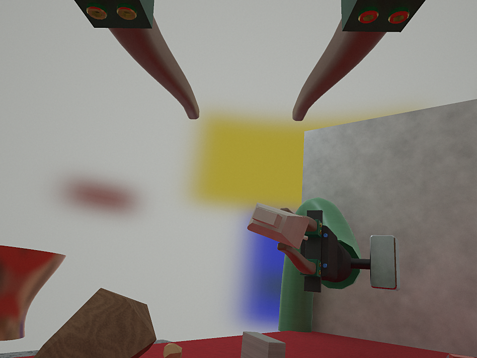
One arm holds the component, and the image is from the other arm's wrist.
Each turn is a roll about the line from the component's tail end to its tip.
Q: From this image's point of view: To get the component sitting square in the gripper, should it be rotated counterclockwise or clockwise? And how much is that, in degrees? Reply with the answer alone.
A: 18° counterclockwise
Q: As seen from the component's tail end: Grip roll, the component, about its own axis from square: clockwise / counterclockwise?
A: counterclockwise
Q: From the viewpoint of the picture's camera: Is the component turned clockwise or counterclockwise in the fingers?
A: clockwise
